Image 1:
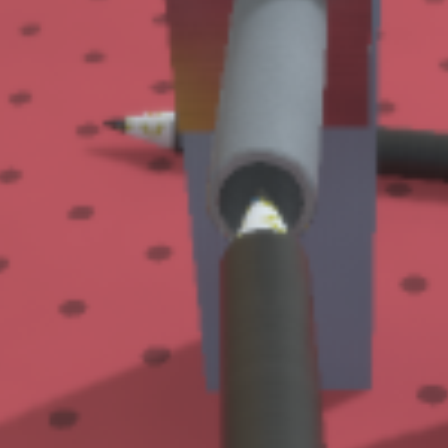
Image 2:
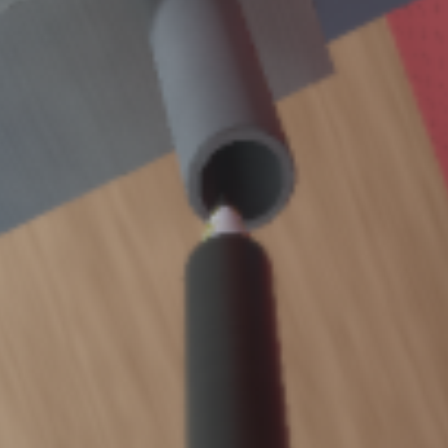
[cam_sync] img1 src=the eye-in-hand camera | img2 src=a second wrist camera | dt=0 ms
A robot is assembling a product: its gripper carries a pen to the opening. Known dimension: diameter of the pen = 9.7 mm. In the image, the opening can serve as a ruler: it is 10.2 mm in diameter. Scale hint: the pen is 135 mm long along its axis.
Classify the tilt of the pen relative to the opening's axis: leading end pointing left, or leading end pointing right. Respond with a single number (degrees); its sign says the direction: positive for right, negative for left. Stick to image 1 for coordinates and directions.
-4.1
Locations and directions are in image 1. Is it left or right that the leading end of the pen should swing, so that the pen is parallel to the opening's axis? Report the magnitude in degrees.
Right, 4.1 degrees
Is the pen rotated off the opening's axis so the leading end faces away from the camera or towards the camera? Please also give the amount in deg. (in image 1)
Away, 5.6 degrees
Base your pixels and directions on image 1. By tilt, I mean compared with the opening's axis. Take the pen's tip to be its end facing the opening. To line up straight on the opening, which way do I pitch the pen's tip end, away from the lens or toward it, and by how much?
Toward the lens, 5.6°
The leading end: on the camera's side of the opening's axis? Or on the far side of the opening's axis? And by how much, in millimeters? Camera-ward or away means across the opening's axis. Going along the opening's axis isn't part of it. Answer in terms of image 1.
Camera's side, 2.4 mm
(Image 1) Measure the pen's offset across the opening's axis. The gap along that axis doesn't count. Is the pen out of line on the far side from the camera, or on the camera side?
On the camera side, 2.4 mm.
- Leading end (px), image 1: (260, 191)
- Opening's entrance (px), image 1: (260, 202)
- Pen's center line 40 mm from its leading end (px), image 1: (269, 386)
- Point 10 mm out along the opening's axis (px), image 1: (255, 251)
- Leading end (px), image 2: (223, 197)
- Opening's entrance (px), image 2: (241, 182)
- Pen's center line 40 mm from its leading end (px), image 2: (234, 387)
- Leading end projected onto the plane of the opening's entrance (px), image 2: (221, 190)
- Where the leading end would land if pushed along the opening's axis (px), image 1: (261, 183)
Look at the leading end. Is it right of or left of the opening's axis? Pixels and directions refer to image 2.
Left
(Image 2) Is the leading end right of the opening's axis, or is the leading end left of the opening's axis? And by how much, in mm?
Left, 2.4 mm
